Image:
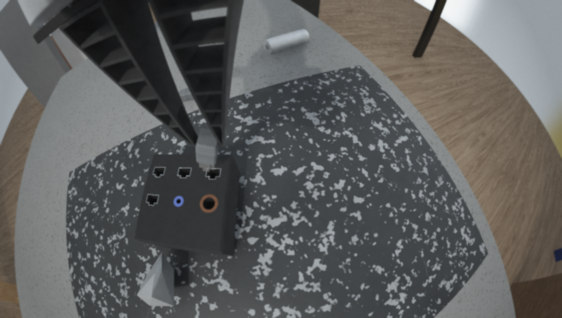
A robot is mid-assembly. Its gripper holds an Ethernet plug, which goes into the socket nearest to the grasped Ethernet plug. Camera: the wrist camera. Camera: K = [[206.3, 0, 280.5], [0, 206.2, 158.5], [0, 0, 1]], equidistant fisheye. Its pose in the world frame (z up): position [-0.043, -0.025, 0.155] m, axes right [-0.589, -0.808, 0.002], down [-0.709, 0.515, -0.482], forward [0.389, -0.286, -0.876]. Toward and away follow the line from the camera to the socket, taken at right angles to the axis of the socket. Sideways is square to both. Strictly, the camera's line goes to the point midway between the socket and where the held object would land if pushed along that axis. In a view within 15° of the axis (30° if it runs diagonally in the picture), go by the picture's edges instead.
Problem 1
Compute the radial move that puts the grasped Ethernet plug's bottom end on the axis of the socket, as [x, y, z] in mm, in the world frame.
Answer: [0.5, -0.7, 0.0]
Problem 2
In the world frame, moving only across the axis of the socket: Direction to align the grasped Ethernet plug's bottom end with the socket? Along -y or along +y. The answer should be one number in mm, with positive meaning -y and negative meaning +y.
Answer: 0.7
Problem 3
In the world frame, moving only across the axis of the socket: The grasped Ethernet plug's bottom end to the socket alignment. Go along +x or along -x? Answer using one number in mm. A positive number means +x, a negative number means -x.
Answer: 0.5
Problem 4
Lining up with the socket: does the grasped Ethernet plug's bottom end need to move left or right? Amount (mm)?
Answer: right, 0.8 mm
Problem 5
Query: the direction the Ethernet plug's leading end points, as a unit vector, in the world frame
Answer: [0.18, 0.26, -0.95]
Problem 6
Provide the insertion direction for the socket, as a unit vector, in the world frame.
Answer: [0.00, 0.00, -1.00]
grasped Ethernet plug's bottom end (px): (207, 165)
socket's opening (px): (213, 172)
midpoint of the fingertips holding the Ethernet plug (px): (208, 142)
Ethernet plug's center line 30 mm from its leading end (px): (207, 144)
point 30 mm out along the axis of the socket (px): (201, 154)
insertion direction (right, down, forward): [0.00, 0.48, 0.88]
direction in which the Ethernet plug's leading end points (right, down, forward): [-0.32, 0.46, 0.83]
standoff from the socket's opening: 15.5 mm
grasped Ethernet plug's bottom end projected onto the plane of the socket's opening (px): (212, 173)
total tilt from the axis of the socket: 19 degrees
